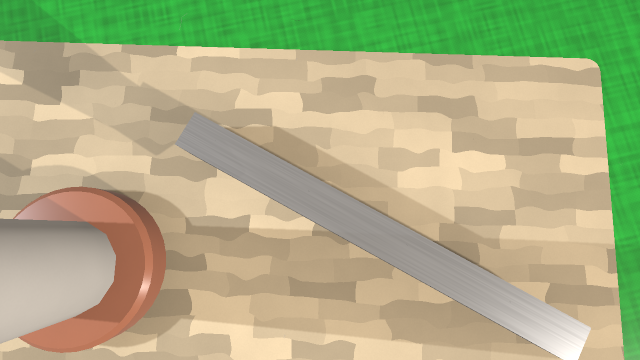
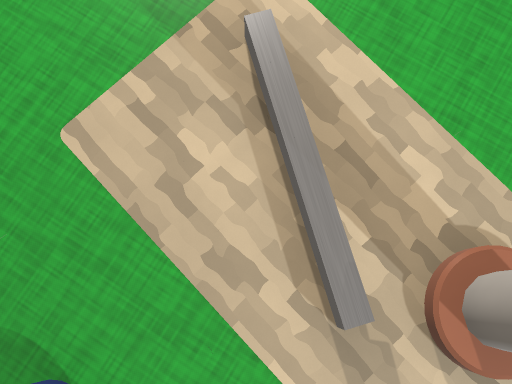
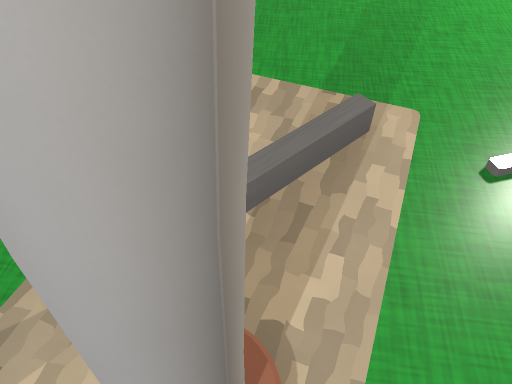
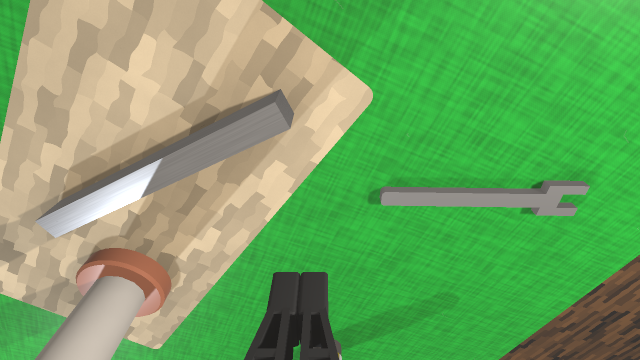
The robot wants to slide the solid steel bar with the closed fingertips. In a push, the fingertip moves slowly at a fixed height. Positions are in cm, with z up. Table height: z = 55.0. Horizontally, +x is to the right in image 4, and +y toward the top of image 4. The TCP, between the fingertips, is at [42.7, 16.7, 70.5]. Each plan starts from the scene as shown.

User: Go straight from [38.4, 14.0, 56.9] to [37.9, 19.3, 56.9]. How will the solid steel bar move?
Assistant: It slides, and turns counterclockwise by about 15° (seen from above).

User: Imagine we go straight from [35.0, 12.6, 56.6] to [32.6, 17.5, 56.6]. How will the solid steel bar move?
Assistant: It slides, and turns counterclockwise by about 20° (seen from above).

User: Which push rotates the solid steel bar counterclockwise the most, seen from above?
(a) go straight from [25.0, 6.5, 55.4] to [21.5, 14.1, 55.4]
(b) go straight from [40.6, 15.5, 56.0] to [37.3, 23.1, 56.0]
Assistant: (b)

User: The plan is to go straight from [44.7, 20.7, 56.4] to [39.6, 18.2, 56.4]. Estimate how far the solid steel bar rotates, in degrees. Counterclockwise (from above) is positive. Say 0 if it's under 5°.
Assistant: 0
